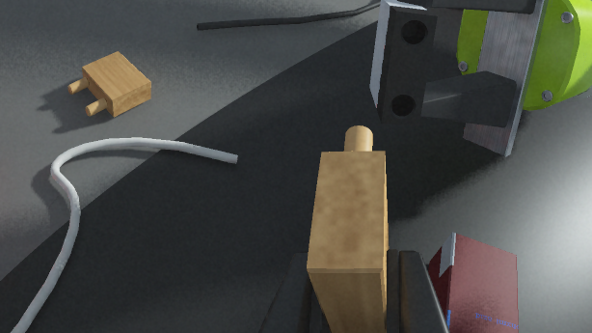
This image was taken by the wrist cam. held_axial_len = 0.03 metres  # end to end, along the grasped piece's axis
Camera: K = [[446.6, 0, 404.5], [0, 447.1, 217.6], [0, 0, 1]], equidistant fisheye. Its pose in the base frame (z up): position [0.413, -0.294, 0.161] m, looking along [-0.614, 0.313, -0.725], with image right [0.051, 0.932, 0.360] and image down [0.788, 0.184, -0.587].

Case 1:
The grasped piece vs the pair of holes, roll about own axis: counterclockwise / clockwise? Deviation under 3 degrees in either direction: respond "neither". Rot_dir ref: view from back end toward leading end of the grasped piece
counterclockwise
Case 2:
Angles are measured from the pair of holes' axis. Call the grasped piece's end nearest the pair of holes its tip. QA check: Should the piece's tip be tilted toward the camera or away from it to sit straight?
The tip should be tilted 17° away from the camera.
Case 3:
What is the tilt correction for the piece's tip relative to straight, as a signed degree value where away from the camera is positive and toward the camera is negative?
+17°
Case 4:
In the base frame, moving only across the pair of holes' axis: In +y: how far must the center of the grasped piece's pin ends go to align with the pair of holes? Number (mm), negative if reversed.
+9.9
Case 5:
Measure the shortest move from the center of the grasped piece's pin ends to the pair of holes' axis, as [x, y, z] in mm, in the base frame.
[-4.5, 9.9, 13.3]
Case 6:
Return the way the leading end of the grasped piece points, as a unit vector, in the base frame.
[-1.00, 0.02, 0.04]
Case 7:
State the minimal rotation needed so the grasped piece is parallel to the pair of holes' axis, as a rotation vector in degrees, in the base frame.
[0, -21, 1]
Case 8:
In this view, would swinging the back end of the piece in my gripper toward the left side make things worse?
Yes
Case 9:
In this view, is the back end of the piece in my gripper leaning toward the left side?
Yes
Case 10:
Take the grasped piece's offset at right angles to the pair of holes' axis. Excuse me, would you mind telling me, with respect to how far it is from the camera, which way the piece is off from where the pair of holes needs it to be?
Too far from the camera
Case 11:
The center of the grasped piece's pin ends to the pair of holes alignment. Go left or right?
right
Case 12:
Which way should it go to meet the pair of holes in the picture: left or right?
Right
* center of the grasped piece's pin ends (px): [362, 170]
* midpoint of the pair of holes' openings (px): [408, 70]
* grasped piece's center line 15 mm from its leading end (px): [359, 237]
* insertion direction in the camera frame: [-0.16, -0.56, 0.82]
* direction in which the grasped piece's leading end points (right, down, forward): [-0.02, -0.81, 0.59]
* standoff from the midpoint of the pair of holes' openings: 30.6 mm
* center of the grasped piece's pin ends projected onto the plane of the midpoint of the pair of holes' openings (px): [352, 112]
